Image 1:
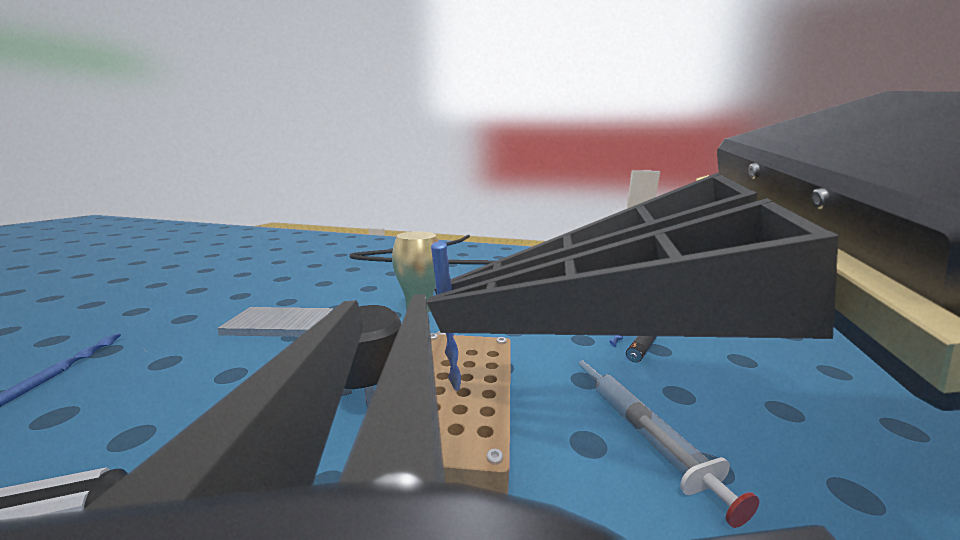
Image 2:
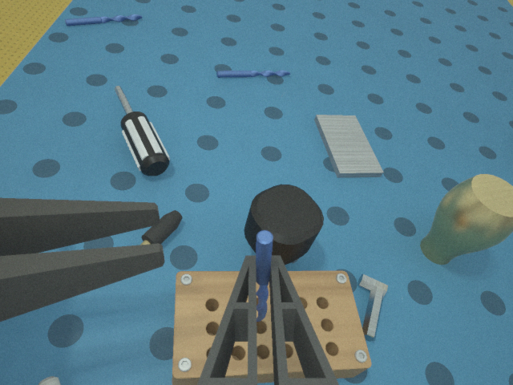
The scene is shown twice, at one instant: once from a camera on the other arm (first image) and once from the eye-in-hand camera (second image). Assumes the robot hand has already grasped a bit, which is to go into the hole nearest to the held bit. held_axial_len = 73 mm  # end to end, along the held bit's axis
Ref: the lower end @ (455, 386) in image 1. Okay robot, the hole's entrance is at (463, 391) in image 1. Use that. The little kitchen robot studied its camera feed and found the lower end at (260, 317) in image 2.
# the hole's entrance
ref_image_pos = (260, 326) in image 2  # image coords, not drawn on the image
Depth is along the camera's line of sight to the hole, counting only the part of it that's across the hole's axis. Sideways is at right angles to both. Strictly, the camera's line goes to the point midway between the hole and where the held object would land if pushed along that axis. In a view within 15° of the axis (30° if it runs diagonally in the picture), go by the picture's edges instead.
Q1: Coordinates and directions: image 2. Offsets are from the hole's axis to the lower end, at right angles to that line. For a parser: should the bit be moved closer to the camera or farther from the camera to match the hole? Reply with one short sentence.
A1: It should be moved closer to the camera.
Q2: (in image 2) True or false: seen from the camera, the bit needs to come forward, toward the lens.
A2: True
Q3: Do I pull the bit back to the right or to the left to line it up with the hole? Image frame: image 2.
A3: right
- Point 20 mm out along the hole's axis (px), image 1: (463, 354)
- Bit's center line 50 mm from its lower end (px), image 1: (444, 296)
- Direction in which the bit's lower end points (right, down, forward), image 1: [0.06, 0.89, 0.45]
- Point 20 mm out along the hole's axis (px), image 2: (268, 312)
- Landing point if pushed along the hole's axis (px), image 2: (259, 319)
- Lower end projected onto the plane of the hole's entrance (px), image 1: (455, 391)
